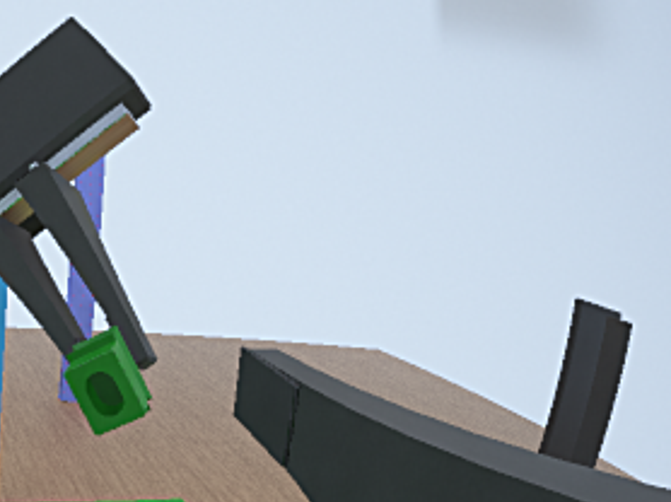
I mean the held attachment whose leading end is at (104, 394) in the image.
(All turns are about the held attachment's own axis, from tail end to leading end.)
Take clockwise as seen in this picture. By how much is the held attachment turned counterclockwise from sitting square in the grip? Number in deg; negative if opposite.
-9

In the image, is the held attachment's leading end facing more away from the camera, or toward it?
toward

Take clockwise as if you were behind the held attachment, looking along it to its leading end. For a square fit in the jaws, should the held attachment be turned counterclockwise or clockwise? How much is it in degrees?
clockwise, 9°

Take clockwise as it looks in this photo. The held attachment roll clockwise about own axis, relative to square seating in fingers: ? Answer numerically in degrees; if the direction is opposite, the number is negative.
+9
